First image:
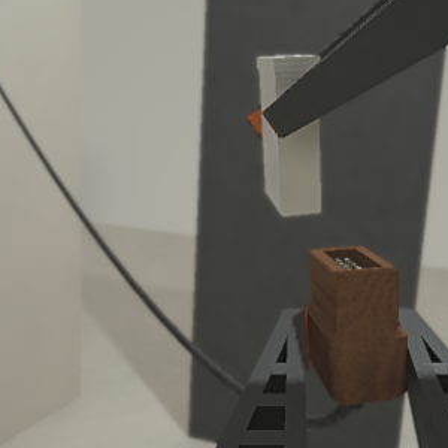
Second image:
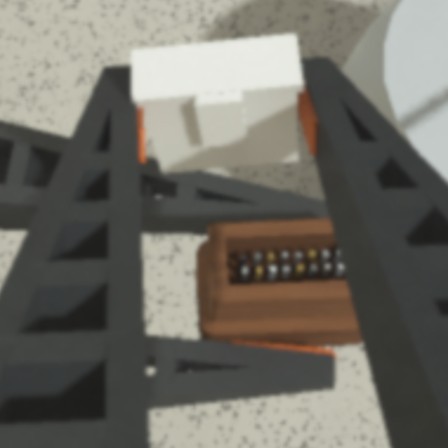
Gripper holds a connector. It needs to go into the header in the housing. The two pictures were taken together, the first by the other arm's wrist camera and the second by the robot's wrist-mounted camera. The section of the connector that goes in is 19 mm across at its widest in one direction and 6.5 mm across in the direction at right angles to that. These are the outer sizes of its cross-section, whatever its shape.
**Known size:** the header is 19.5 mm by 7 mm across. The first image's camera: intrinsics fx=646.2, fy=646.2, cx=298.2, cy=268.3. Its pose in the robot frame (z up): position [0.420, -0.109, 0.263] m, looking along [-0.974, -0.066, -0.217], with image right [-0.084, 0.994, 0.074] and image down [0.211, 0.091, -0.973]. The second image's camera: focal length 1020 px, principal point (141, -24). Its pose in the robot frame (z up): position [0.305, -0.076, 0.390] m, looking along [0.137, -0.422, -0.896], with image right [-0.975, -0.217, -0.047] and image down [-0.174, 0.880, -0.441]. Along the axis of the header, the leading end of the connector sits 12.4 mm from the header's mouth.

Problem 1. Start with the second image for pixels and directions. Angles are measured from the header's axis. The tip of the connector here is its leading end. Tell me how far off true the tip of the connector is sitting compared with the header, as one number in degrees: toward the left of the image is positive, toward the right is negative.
-6°
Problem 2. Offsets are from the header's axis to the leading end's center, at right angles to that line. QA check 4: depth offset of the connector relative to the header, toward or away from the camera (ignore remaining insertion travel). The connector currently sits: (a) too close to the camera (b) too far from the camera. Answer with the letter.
b
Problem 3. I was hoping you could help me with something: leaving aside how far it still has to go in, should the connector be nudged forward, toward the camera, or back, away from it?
forward
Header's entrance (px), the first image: (350, 258)
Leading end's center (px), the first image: (291, 202)
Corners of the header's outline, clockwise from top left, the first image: (321, 250), (354, 248), (382, 266), (344, 269)
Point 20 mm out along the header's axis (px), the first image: (347, 153)
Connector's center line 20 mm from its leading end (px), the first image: (286, 82)
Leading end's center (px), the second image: (228, 146)
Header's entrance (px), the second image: (293, 258)
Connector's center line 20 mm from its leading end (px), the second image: (217, 82)
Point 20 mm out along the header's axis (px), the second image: (309, 209)
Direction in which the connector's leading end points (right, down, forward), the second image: [0.14, 0.54, 0.83]
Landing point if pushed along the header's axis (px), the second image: (224, 179)
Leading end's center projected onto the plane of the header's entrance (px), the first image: (294, 273)
